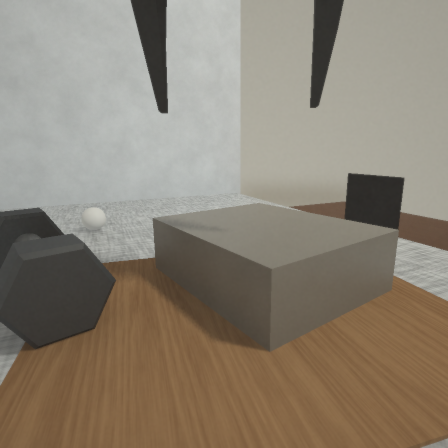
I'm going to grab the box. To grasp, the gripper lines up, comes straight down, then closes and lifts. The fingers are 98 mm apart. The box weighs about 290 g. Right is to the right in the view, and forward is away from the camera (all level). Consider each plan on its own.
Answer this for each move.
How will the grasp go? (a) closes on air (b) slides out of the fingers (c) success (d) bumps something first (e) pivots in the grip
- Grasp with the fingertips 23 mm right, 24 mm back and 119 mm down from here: b
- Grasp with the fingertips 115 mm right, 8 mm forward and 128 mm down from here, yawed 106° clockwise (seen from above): b
